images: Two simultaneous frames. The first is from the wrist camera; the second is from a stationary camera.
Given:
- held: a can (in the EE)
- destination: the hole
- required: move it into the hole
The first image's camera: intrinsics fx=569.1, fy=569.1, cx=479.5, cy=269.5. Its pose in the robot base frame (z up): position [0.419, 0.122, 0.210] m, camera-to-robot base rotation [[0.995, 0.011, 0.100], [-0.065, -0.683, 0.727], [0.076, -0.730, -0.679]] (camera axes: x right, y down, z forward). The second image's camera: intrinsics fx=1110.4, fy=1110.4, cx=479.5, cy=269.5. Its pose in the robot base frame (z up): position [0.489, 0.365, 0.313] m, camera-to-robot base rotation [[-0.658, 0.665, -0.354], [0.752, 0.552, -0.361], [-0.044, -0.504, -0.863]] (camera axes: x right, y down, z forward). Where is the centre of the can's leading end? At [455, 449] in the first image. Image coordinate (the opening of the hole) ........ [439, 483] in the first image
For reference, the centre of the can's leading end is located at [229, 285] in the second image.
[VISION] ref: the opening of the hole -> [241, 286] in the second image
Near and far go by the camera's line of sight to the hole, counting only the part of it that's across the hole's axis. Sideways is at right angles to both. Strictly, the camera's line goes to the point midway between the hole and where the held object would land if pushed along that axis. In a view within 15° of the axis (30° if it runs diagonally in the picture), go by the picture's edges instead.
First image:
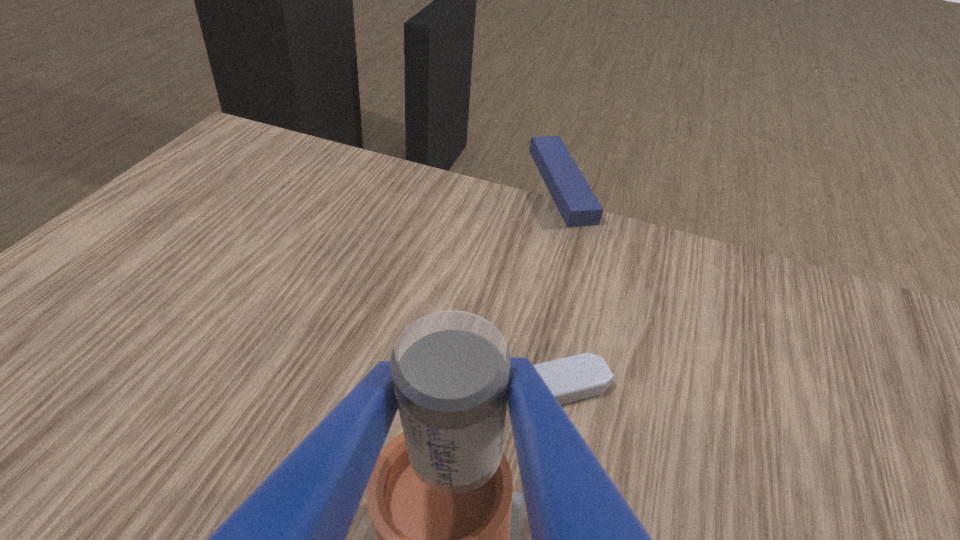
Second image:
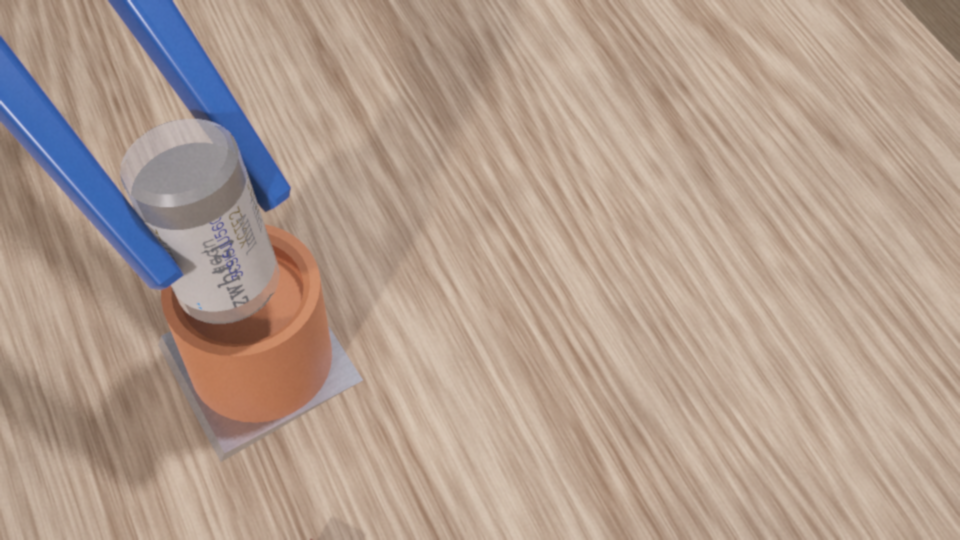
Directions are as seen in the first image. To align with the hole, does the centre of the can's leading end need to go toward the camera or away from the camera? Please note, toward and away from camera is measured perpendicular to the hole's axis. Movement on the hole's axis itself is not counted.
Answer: toward
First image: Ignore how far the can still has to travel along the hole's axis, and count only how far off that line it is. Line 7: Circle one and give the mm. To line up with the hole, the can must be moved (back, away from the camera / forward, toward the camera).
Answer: Forward, toward the camera, 3.8 mm
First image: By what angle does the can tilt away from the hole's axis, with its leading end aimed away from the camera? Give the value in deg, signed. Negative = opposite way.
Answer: 6.4
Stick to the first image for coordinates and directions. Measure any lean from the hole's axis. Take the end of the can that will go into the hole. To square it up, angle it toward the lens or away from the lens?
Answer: Toward the lens
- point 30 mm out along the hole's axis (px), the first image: [433, 428]
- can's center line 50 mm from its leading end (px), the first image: [450, 355]
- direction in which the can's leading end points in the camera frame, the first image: [-0.01, 0.67, 0.74]
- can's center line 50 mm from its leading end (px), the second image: [178, 159]
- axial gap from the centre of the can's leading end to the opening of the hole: 11.7 mm
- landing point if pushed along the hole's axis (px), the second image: [236, 307]
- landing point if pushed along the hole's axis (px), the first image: [457, 469]
